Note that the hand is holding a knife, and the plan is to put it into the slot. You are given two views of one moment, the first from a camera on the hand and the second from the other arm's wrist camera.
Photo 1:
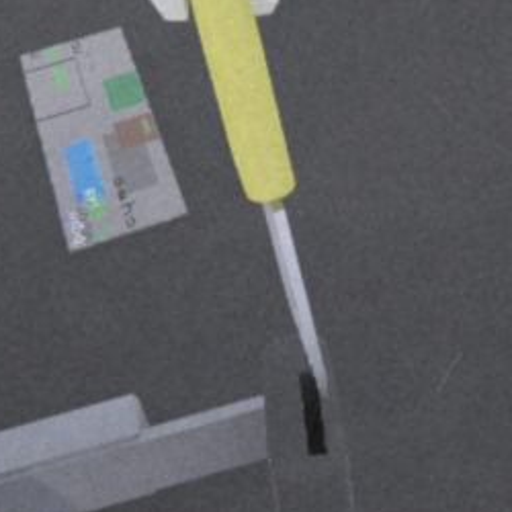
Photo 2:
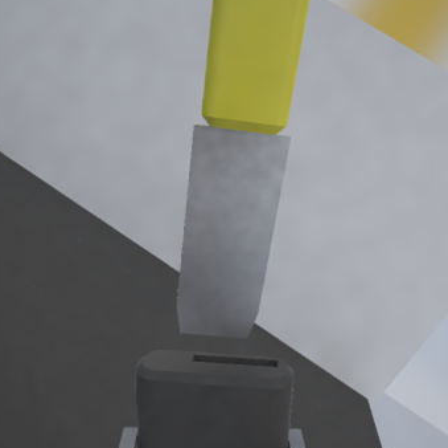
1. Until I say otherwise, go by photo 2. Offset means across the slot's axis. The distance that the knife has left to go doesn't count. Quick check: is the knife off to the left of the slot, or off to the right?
It's off to the left.
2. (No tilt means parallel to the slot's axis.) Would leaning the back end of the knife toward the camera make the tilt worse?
Yes
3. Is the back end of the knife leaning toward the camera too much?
Yes
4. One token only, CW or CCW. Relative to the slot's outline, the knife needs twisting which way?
CW
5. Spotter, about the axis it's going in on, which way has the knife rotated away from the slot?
Counterclockwise
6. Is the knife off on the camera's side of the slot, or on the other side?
the other side
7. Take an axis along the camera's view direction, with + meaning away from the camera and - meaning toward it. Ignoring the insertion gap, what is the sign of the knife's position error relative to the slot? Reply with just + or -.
+
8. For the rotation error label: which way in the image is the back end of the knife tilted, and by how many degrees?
Right, 6°
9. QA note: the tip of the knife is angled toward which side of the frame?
Left
